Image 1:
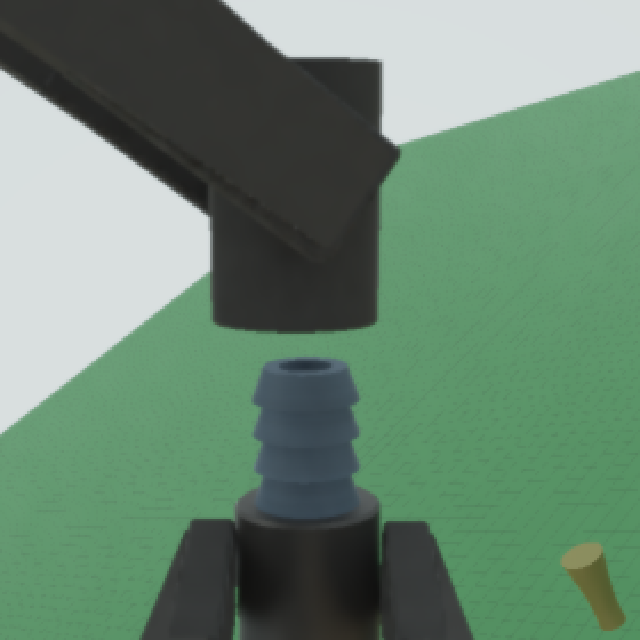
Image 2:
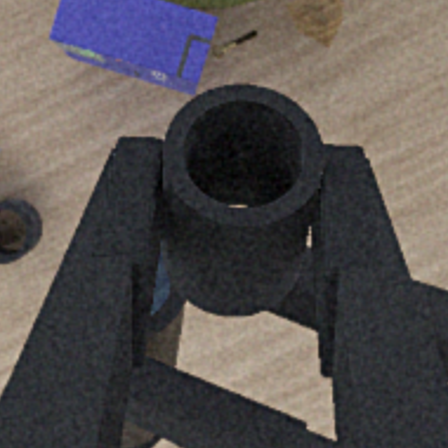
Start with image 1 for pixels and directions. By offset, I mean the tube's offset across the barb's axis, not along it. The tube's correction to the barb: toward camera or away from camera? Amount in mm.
Away from camera, 17.9 mm.

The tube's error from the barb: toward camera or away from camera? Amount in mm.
Toward camera, 17.9 mm.

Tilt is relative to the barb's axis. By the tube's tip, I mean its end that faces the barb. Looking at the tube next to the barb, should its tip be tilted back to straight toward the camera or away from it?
Its tip should be tilted back away from the camera.

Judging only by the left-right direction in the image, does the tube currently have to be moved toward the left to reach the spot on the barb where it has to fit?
No

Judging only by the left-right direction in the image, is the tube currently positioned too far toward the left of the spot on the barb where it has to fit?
Yes

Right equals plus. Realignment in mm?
1.4 mm
